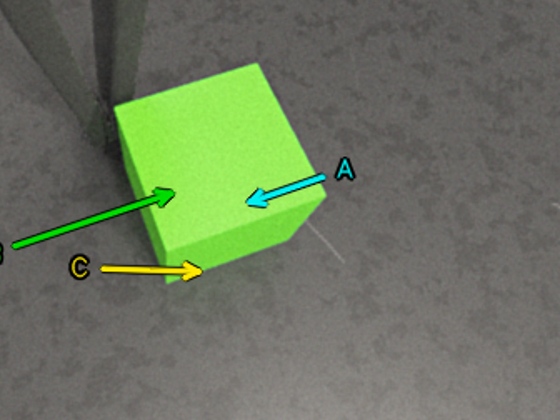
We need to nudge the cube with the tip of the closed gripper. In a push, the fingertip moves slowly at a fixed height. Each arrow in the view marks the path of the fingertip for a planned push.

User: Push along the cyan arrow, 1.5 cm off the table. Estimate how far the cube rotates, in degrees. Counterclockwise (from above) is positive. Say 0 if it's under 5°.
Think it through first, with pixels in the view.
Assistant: The push goes from [323, 176] to [250, 202].
In the view, it goes mostly left.
The center of mass is at [209, 179]. Projected to the push's height, it's at [206, 190].
The push's line passes below the center of mass.
Pushing left, below the center of mass, turns it clockwise.
Answer: -8
